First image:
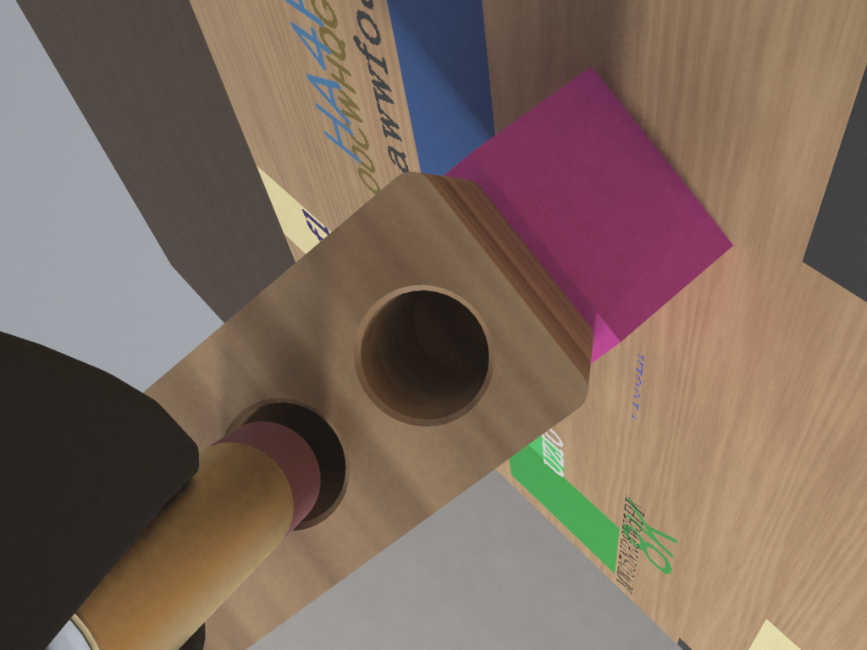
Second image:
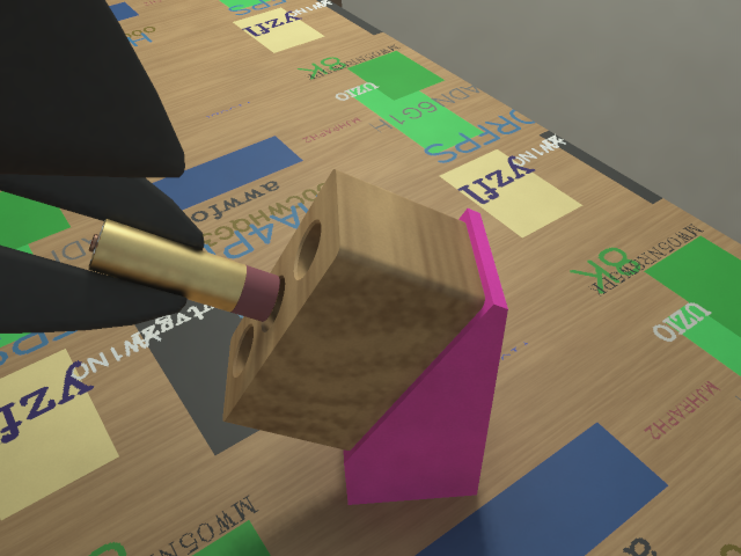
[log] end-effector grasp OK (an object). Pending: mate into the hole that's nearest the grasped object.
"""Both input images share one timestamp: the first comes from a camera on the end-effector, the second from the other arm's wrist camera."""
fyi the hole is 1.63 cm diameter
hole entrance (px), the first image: [283, 465]
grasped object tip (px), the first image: [268, 474]
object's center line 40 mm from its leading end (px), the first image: [95, 614]
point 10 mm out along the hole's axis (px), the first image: [254, 489]
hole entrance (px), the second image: [272, 303]
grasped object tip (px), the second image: [270, 298]
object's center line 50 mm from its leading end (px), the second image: [96, 243]
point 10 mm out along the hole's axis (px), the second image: [241, 293]
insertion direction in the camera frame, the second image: [0.87, 0.30, 0.38]
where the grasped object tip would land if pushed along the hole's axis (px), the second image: [275, 300]
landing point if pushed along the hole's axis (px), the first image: [272, 471]
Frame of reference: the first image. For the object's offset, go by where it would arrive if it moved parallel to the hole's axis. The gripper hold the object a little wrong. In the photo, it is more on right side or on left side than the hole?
Left side
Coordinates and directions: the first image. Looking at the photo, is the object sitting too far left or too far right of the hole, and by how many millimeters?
Too far left, 1.6 mm
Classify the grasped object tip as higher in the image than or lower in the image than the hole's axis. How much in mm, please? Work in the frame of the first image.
lower, 1.0 mm
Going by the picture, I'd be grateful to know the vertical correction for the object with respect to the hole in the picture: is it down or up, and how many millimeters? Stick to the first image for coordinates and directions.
Up, 1.0 mm
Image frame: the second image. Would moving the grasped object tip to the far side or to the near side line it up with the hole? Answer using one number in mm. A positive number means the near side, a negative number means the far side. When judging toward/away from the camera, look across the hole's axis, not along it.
-1.5
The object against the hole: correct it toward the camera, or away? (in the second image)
away
